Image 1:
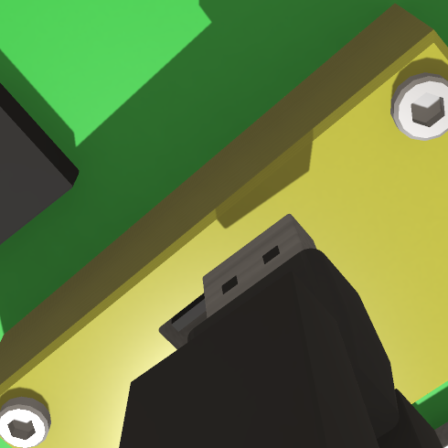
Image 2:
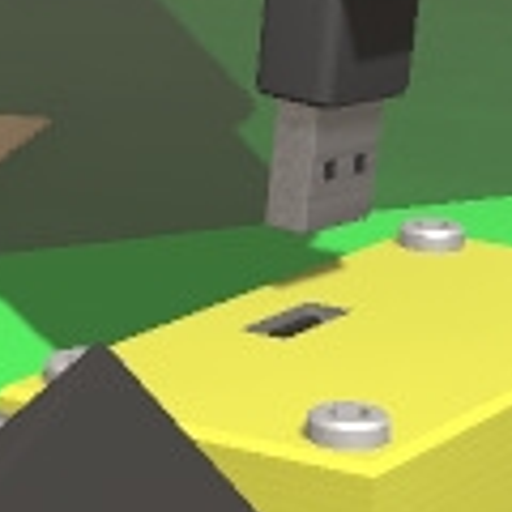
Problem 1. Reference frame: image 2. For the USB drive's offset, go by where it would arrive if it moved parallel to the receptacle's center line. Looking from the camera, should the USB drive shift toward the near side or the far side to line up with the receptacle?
Near side
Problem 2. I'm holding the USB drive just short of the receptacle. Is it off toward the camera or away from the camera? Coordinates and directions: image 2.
It's off away from the camera.
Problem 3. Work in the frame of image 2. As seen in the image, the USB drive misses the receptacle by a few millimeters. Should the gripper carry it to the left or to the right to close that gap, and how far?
To the left, 2 mm
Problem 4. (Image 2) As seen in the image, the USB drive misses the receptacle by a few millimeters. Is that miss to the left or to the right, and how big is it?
To the right, 2 mm
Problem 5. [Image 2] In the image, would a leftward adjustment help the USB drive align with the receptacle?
Yes
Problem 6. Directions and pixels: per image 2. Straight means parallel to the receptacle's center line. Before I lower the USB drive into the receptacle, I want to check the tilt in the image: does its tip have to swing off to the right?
Yes
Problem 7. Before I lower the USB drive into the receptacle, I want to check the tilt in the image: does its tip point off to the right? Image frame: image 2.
No
